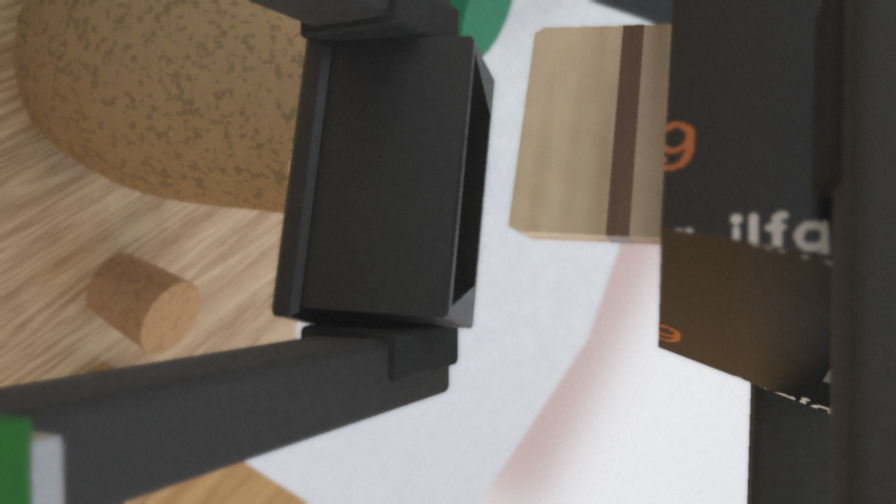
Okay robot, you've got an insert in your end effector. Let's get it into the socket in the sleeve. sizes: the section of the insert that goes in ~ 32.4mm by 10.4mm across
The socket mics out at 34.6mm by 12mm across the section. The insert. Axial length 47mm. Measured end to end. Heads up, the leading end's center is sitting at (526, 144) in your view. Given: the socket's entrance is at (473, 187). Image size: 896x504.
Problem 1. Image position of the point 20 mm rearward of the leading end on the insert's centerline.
(674, 146)
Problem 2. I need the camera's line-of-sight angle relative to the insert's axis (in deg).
80
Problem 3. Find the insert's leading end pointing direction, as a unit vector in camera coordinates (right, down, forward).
[-0.96, -0.05, 0.26]
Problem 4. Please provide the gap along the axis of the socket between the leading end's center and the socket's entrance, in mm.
6.6
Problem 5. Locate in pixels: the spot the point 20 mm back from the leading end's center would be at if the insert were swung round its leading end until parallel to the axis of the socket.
(674, 146)
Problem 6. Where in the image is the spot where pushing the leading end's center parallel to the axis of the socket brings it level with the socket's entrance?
(480, 143)
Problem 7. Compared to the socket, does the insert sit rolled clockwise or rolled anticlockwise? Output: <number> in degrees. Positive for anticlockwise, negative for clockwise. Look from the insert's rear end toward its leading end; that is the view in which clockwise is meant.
-14
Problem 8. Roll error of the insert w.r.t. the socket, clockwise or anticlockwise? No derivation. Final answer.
clockwise
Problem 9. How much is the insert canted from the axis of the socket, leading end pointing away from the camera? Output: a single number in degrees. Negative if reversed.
0
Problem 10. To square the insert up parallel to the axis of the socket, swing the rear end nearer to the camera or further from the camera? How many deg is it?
0°
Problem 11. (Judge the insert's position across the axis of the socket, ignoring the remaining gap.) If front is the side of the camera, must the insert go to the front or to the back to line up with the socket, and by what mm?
To the front, 3.7 mm.
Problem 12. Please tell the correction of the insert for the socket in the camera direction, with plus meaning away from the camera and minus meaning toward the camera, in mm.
-3.7 mm
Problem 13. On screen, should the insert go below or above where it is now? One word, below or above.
below
